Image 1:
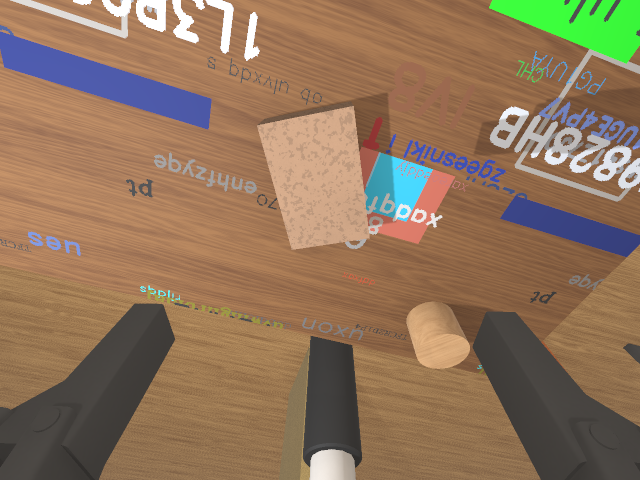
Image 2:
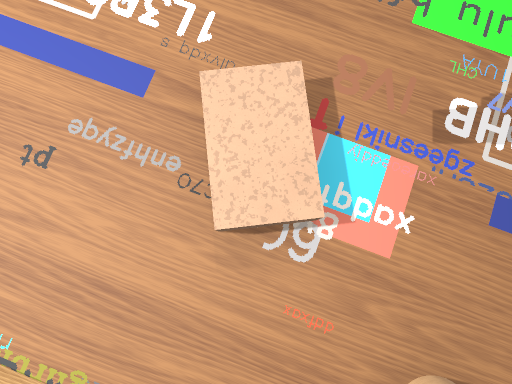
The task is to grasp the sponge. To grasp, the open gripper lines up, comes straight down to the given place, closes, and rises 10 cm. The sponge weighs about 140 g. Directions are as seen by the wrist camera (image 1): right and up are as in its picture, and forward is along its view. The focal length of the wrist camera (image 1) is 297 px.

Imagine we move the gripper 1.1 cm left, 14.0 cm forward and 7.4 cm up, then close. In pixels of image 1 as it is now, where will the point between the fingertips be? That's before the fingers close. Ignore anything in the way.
(307, 183)

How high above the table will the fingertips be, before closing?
0.8 cm

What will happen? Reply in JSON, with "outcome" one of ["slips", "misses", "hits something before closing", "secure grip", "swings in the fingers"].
{"outcome": "secure grip"}

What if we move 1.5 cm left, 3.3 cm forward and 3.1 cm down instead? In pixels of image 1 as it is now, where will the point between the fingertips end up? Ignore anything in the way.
(288, 376)

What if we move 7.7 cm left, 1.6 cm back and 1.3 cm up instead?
(44, 298)
